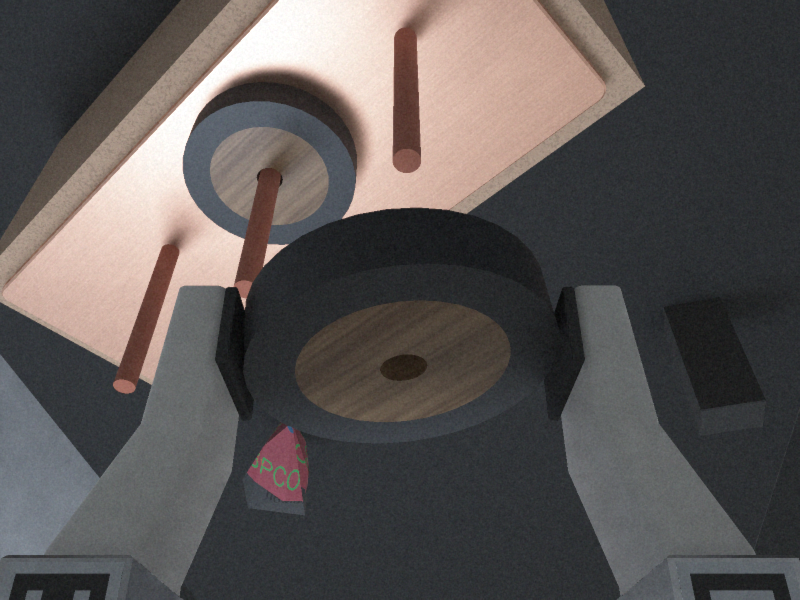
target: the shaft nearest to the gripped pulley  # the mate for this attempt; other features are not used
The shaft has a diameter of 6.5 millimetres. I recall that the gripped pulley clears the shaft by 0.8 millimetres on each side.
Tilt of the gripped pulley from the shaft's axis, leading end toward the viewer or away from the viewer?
Toward
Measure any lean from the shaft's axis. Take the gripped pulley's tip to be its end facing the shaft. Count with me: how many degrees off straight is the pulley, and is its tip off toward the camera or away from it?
8 degrees, toward the camera.
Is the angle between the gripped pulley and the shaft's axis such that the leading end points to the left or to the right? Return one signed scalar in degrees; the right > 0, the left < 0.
-6
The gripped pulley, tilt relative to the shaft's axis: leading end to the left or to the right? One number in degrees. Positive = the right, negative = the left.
-6
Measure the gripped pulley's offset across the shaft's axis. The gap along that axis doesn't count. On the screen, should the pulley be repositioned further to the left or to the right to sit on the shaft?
It should be repositioned further to the right.
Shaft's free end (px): (406, 161)
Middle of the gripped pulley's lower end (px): (396, 311)
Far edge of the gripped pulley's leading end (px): (395, 389)
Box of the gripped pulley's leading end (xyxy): [244, 204, 543, 390]
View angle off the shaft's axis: 33°
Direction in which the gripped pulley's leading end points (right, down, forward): [-0.11, -0.78, 0.62]
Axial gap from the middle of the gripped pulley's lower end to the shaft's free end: 48.3 mm
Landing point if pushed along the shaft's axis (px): (396, 161)
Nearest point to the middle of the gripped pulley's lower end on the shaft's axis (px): (408, 311)
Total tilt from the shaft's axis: 10°
